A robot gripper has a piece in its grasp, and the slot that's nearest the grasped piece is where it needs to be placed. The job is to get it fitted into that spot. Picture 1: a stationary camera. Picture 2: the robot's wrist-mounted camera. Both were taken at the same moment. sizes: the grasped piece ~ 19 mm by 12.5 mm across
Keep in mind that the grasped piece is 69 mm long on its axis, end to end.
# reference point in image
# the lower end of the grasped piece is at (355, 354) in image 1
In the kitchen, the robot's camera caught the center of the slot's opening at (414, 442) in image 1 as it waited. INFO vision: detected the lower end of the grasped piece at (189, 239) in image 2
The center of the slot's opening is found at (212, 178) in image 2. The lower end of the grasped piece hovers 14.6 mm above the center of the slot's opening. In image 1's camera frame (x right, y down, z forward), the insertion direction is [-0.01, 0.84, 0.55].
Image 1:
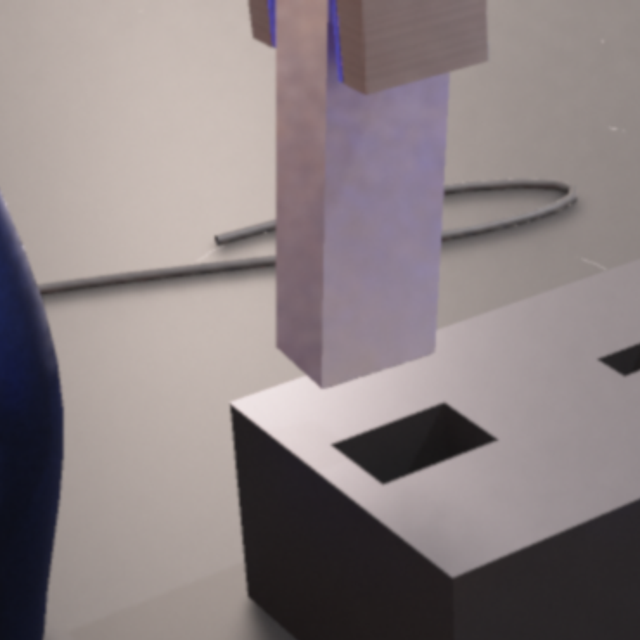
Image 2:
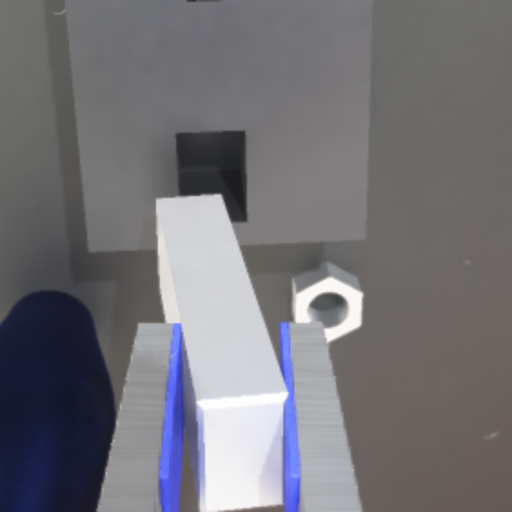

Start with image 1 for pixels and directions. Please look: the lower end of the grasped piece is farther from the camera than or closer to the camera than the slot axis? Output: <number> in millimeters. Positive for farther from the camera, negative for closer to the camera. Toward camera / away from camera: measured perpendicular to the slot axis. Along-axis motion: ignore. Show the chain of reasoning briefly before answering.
Image 1: tip at (355, 354), slot at (414, 442)
Image 2: tip at (189, 239), slot at (212, 178)
Let g be the gap along the axis, d the offset away from image 1's camera, and s the offset to the right in image 1
s ≈ -7.9 mm
In image 1 it looks 12.9 mm out along the axis: 0.86 g + 0.52 d + 0.01 s = 12.9
In image 2 it looks -5.2 mm across the axis (right is positive): -0.83 d + 0.56 s = -5.2
Solving: g = 14.5 mm, d = 0.9 mm
Answer: 0.9
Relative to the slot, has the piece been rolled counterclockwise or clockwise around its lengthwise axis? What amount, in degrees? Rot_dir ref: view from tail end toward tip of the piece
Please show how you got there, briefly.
Across its tip, its midline runs from (303, 370) to (406, 338)
Matched to the slot, that would run from (303, 371) to (405, 337)
So it's rolled about 1° clockwise
Answer: clockwise, 1°
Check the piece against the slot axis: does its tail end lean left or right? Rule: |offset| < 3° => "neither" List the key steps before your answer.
Tip at (355, 354)
30 mm back along its center line: (360, 167)
If it were straight, that would be at (344, 160)
The difference has a component of 15.4 px right
At about 7.43 px/mm, that's 15.4 / 7.43 = 2.1 mm
Its tail end leans asin(2.1 / 30) = 4° that way, so its tip points left
Answer: right
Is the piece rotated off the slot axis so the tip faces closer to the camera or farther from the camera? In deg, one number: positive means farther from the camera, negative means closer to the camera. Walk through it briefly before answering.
Tip at (355, 354)
30 mm back along its center line: (360, 167)
If it were straight, that would be at (344, 160)
The difference has a component of 6.8 px closer to the camera
At about 3.05 px/mm, that's 6.8 / 3.05 = 2.2 mm
Its tail end leans asin(2.2 / 30) = 4° that way, so its tip points farther from the camera
Answer: 4
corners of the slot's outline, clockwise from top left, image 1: (329, 444), (444, 401), (499, 440), (382, 485)
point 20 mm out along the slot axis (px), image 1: (410, 321)
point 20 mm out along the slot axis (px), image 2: (215, 222)
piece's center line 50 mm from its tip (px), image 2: (224, 381)
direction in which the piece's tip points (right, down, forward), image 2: [-0.14, -0.42, 0.90]
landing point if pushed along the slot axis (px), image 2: (188, 207)
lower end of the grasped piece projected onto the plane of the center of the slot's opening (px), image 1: (360, 441)
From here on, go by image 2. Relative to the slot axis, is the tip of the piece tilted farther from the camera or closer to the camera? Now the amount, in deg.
farther, 1°
